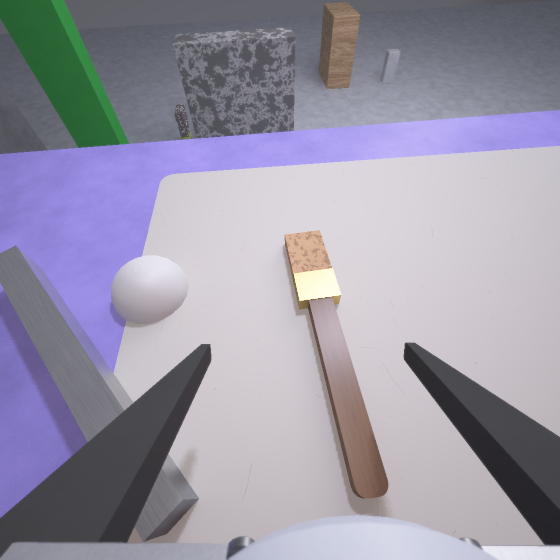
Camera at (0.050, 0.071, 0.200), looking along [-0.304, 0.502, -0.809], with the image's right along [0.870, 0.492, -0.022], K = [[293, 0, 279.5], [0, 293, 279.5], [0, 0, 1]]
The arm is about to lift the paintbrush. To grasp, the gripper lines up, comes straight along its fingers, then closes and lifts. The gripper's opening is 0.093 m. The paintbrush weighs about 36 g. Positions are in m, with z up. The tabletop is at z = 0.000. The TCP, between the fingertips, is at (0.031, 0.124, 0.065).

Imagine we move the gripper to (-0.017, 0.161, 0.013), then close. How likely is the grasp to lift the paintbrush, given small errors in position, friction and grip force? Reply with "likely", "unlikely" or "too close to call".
unlikely
